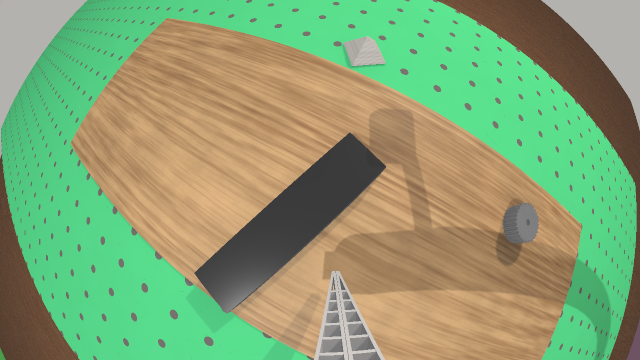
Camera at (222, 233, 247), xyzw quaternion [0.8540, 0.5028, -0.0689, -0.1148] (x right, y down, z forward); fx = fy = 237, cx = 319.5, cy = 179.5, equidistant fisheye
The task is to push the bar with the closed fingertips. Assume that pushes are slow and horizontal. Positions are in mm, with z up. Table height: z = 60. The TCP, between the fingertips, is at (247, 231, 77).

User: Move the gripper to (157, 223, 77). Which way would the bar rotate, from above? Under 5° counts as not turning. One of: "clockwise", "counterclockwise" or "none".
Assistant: counterclockwise
